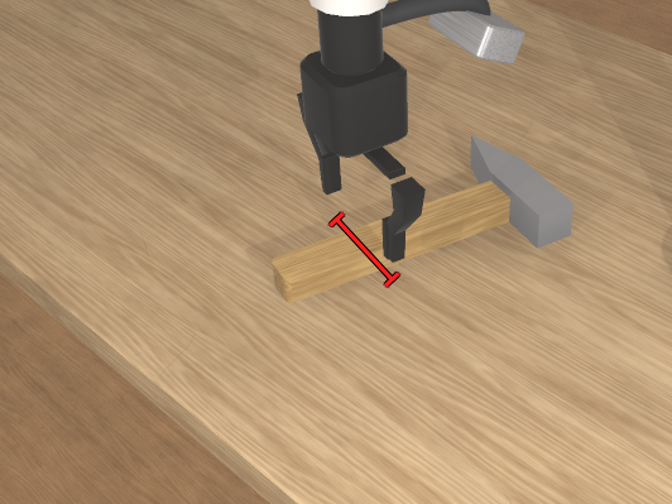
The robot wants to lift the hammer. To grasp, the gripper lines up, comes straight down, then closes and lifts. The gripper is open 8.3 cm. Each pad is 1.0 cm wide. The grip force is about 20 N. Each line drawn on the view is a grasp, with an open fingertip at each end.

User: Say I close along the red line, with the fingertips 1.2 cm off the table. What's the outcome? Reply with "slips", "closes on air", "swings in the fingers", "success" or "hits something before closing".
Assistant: swings in the fingers
